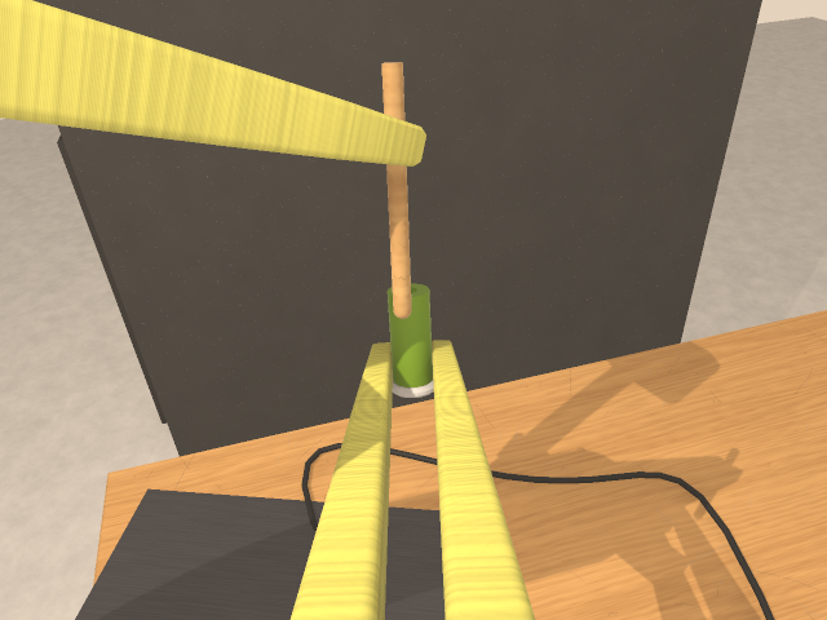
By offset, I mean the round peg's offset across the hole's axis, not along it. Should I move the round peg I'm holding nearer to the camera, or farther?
I should move it farther.

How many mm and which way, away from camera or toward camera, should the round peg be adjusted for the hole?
26 mm away from the camera.

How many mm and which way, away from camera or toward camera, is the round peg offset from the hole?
26 mm toward the camera.

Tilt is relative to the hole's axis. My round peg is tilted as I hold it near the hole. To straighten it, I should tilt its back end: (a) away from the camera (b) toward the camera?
a

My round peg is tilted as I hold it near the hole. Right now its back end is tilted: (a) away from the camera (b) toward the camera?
b

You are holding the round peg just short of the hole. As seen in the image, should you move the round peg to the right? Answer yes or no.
Yes

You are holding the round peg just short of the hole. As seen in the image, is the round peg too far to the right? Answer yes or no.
No

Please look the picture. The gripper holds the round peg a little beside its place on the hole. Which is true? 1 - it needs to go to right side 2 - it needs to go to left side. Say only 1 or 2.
1
